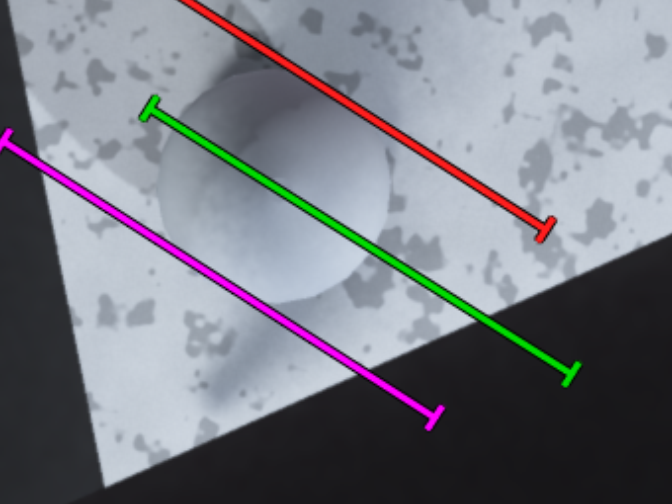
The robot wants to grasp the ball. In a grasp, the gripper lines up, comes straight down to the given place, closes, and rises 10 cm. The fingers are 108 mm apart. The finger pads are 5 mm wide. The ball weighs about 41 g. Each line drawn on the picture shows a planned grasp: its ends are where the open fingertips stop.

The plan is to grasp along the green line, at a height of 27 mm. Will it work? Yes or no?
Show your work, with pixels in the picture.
Open fingertips: (149, 108) and (571, 374)
Way in: clear.
The fingers overlap it by 23 mm from their tips.
Width at the pads: 50 mm
Once gripped, the pads press on it about 10° from head-on.
Weight: about 41 g
Center of mass: (273, 185), 1 mm horizontally from the middle of where it's gripped
The pads can hold that.
Answer: Yes
